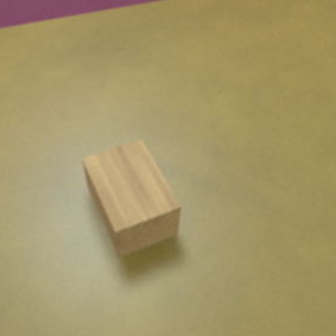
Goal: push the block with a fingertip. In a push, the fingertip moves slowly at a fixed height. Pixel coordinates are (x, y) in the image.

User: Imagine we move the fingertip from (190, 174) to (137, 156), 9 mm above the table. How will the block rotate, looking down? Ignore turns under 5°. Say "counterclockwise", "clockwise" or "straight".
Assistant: counterclockwise
